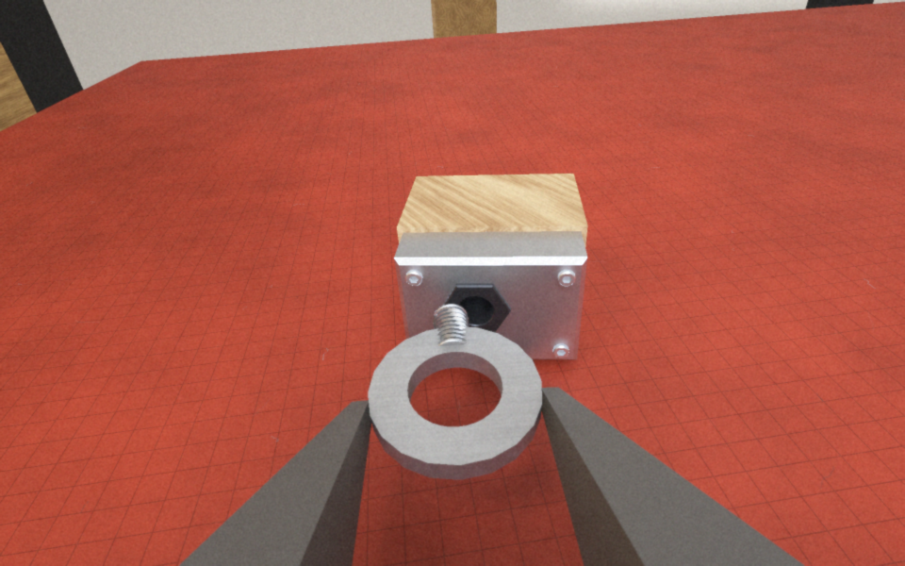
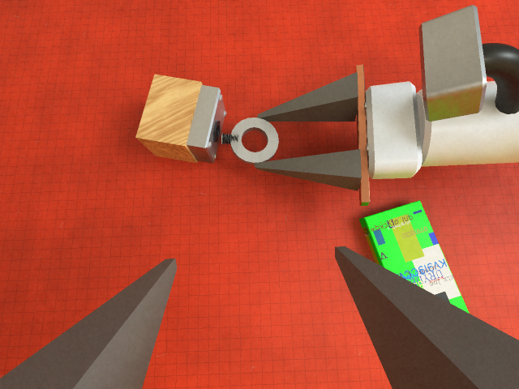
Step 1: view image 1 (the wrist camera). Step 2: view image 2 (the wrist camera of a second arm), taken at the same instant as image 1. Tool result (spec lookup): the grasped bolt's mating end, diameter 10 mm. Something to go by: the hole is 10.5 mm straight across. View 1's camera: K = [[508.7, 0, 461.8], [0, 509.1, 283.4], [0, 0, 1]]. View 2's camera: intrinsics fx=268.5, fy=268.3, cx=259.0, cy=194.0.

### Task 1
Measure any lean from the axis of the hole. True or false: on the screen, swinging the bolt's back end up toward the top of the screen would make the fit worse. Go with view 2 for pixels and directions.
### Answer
True
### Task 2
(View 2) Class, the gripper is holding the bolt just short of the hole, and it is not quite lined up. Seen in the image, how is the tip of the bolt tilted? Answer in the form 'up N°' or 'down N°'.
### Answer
down 5°
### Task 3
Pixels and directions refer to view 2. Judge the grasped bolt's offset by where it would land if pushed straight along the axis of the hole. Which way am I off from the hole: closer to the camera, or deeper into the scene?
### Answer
Closer to the camera.
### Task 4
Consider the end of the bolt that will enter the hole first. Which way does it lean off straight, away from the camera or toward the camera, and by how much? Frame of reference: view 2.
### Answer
Toward the camera, 7°
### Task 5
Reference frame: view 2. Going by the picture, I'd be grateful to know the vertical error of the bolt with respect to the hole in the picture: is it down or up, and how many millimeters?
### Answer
Down, 5.3 mm
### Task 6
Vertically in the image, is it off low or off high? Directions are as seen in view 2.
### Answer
Low
